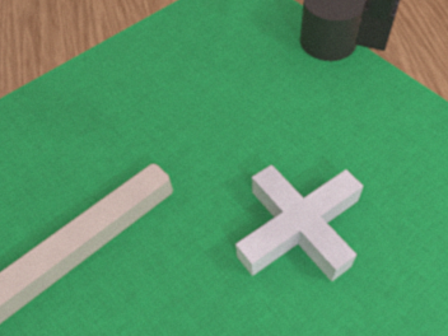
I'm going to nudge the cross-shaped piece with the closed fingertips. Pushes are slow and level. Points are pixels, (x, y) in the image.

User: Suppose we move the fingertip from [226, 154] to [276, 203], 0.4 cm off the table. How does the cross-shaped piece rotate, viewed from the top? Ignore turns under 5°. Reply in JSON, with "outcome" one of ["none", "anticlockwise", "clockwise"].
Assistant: {"outcome": "none"}
